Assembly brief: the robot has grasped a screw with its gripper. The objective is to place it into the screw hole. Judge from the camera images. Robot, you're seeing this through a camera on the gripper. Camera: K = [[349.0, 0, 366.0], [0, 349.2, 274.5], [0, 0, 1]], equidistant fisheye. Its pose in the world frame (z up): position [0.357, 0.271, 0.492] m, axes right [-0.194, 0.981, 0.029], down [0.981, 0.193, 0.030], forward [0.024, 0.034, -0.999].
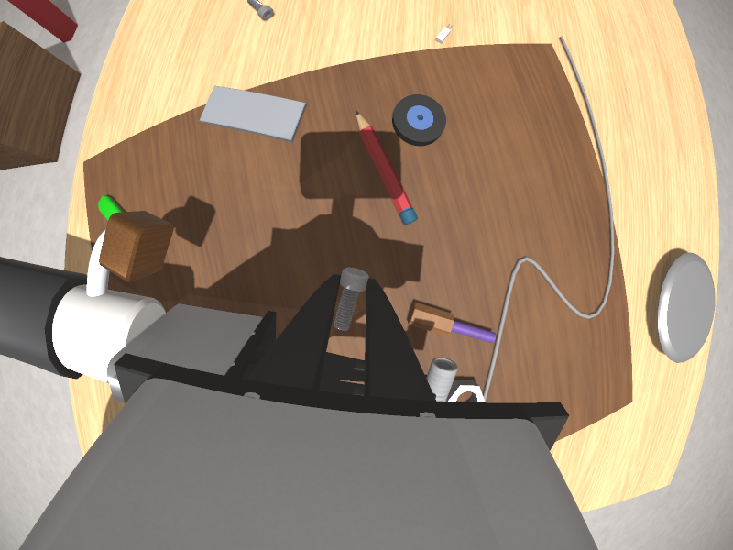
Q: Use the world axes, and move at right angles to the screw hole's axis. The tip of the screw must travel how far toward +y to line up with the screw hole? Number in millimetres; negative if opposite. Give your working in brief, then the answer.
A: Move to the right ≈ 55.2 mm, along [0.05, 0.99, 0.17]
Move further from the camera ≈ 11.6 mm, along [-0.26, 0.17, -0.95]
y: 55.2 × 0.99 + 11.6 × 0.17 = 56.6 mm
Final answer: 56.6
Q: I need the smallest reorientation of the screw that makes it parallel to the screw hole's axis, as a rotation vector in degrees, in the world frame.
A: [1, 0, 4]
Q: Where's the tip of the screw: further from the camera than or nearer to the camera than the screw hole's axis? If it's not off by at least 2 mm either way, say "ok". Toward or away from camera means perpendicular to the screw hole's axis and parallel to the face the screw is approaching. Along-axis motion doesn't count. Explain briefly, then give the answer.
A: Tip at [341, 326], screw hole at [445, 363]
Gap along the axis ≈ 11.5 mm
Pushed straight in, it lands at [337, 346]
Its miss has a component of 11.0 px nearer to the camera
Scale that way ≈ 0.95 px/mm
Offset = 11.0 / 0.95 = 11.6 mm
Final answer: nearer
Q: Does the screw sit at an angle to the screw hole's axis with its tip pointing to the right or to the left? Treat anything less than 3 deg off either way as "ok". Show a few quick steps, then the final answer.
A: Tip at [341, 326]
20 mm back along its center line: [351, 289]
If it were straight, that would be at [348, 288]
The difference has a component of 2.9 px to the right
At about 2.13 px/mm, that's 2.9 / 2.13 = 1.4 mm
Its tail end leans asin(1.4 / 20) = 4° that way, so its tip points to the left
Final answer: left
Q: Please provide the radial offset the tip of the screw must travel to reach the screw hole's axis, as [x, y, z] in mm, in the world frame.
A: [-0.5, 56.4, -1.8]
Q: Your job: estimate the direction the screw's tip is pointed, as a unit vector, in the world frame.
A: [0.96, -0.07, -0.26]
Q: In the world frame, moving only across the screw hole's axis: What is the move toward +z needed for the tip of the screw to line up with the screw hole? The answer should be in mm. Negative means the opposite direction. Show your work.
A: Move to the right ≈ 55.2 mm, along [0.05, 0.99, 0.17]
Move further from the camera ≈ 11.6 mm, along [-0.26, 0.17, -0.95]
z: 55.2 × 0.17 + 11.6 × -0.95 = -1.6 mm
Final answer: -1.6
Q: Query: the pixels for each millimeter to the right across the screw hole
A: 1.9
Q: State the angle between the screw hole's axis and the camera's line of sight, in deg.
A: 62 deg
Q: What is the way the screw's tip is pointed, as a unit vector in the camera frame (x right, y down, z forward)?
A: [-0.26, 0.92, 0.28]
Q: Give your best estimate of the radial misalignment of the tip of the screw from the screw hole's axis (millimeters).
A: 56.4 mm
